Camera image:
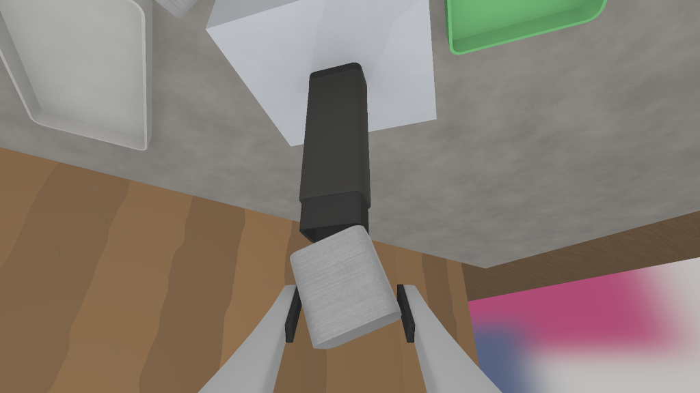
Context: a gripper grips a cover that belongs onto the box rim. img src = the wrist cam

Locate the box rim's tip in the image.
[334, 233]
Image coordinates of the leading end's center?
[331, 247]
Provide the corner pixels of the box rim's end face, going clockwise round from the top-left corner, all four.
[297, 229], [360, 222], [370, 237], [312, 243]
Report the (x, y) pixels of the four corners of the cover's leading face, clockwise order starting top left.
[285, 255], [360, 221], [372, 240], [306, 269]
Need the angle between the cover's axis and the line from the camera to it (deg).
67°
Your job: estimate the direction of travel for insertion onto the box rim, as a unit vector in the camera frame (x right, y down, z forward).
[0.00, -0.88, 0.48]
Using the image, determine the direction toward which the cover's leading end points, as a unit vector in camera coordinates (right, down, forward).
[-0.33, -0.80, 0.50]
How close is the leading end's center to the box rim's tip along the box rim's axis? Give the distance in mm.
7 mm
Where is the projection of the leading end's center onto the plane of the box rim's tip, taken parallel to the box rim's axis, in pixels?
[332, 230]
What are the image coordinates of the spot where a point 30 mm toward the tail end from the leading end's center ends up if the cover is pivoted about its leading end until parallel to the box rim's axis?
[329, 329]
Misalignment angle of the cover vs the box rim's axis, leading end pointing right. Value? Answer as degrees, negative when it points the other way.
-19
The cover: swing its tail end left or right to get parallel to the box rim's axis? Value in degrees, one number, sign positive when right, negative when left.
-19
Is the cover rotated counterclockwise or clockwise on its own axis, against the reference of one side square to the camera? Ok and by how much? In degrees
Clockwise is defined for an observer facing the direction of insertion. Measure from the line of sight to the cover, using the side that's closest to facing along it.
Counterclockwise, 11°
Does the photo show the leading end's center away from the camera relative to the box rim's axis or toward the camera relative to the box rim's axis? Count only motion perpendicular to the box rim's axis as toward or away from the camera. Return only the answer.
Toward
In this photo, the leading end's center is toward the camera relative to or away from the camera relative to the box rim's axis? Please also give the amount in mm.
Toward, 3 mm
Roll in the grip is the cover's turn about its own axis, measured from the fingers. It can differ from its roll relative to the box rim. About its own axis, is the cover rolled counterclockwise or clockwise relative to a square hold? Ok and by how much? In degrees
Counterclockwise, 15°
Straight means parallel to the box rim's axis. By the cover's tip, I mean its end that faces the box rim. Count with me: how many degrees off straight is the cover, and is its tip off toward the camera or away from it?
5 degrees, away from the camera.
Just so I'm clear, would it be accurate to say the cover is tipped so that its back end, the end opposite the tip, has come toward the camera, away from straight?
Yes
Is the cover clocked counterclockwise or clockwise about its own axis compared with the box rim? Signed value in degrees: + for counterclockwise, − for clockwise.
-1
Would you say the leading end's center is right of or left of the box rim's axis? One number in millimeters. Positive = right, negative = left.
-1
